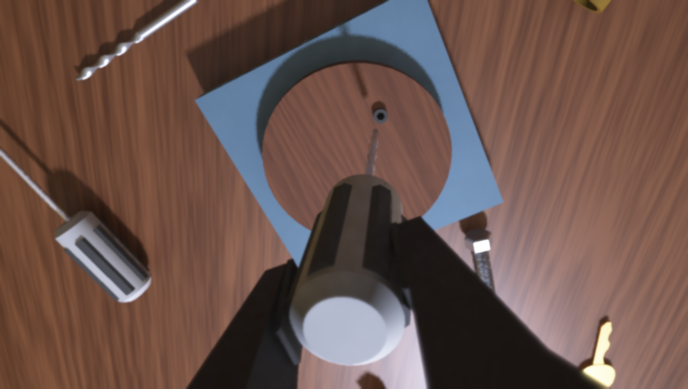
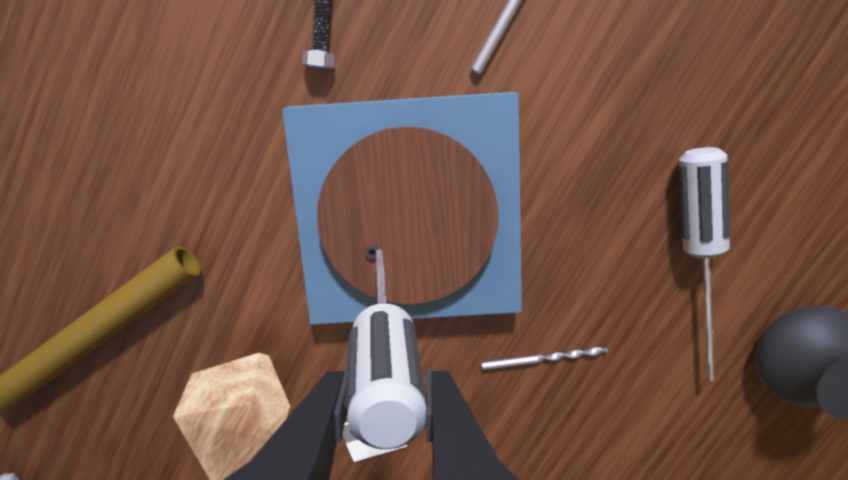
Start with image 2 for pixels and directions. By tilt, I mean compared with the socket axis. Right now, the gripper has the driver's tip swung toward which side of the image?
Left
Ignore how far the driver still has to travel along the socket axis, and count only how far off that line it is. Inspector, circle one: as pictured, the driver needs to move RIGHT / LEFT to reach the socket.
Left
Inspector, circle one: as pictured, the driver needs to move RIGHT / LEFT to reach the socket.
Left
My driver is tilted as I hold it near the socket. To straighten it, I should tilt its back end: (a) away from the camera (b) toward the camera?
b
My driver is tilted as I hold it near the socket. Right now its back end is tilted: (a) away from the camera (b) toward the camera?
a
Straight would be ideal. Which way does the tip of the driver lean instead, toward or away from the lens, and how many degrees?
Toward the lens, 2°
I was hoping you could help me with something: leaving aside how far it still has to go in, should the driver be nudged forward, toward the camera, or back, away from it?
back
